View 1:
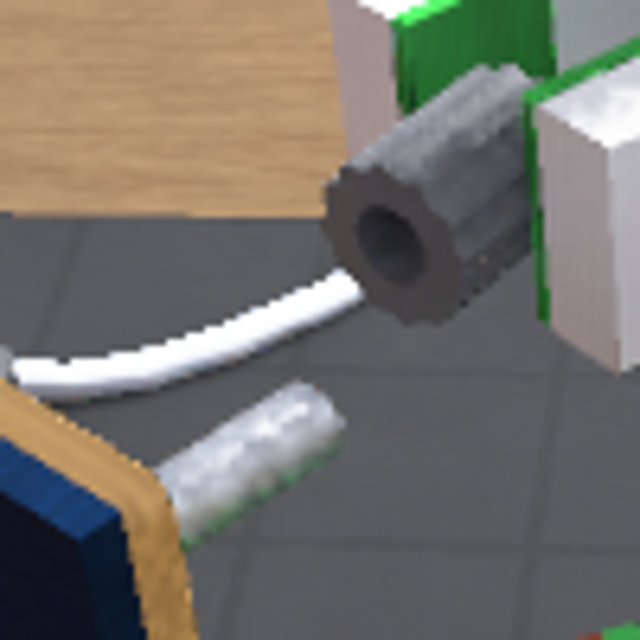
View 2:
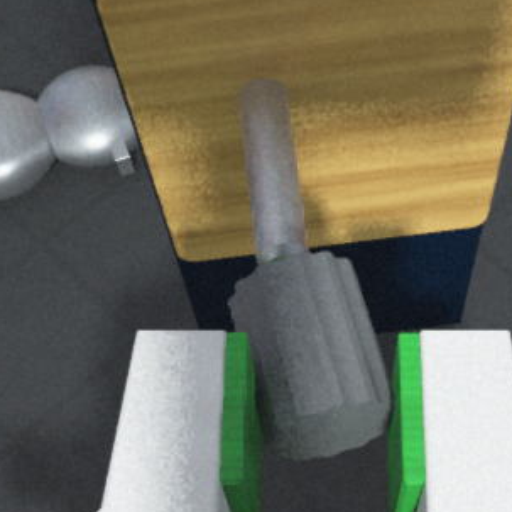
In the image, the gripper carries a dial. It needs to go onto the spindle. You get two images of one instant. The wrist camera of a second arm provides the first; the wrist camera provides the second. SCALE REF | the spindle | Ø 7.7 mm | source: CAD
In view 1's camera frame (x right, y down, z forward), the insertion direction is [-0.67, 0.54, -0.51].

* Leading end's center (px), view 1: (391, 246)
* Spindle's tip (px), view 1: (323, 413)
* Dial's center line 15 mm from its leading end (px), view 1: (490, 169)
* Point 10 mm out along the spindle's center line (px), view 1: (401, 362)
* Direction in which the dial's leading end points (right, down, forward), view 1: [-0.56, 0.60, -0.57]
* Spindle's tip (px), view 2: (284, 265)
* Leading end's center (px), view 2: (292, 288)
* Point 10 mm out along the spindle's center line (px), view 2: (292, 327)
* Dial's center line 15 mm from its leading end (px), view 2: (323, 394)
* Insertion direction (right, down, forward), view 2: [-0.13, -0.91, 0.39]
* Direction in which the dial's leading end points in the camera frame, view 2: [-0.26, -0.89, 0.37]
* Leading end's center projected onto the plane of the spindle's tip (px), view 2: (283, 217)
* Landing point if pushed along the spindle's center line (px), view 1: (303, 300)
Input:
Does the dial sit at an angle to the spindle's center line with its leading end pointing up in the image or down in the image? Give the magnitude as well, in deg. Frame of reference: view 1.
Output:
5 deg down
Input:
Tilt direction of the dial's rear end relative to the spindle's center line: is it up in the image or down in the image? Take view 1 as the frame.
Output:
Up
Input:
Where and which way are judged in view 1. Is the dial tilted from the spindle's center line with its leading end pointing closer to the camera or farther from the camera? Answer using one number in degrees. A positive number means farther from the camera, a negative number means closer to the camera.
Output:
-6
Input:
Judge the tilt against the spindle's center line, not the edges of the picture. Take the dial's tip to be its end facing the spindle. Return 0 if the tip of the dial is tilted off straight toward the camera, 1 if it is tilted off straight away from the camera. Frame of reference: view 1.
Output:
0
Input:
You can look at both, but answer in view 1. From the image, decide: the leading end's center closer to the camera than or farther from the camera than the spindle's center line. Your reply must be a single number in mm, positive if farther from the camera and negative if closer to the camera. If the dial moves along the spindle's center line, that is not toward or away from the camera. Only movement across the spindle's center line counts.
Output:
-7.6
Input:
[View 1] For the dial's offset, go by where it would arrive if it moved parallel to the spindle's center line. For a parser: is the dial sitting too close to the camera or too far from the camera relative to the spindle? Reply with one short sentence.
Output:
It is too close to the camera.
